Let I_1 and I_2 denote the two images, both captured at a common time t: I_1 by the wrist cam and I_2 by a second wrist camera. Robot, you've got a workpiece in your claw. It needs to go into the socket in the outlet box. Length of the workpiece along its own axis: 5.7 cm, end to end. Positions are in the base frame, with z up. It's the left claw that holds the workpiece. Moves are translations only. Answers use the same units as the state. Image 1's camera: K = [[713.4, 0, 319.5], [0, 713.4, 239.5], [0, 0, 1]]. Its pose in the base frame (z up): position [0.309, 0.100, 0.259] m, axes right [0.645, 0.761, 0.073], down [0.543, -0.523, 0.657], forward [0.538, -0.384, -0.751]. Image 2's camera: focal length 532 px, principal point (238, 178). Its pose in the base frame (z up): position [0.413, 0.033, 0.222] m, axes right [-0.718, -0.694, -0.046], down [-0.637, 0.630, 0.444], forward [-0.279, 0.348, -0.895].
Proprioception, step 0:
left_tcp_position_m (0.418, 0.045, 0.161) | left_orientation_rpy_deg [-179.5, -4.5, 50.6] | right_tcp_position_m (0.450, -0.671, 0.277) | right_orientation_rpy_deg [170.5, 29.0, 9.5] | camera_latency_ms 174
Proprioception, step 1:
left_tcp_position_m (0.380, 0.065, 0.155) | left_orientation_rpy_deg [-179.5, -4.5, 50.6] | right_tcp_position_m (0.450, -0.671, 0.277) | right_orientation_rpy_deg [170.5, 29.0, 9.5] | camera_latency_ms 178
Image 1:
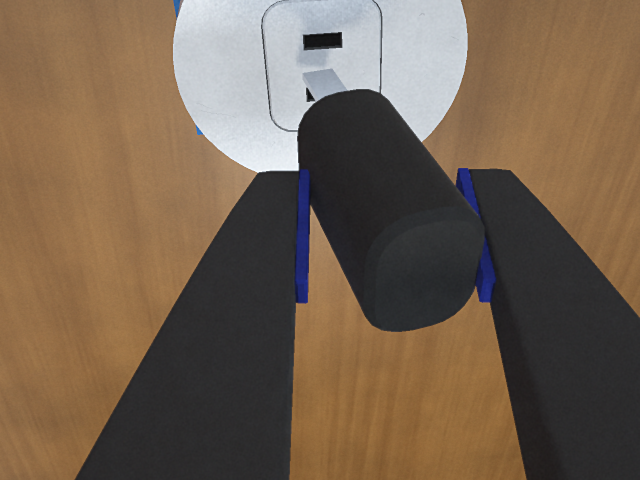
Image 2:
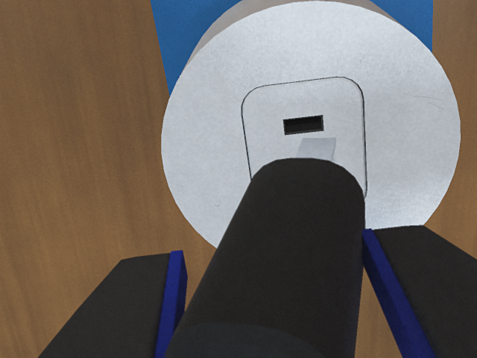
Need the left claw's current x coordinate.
0.380
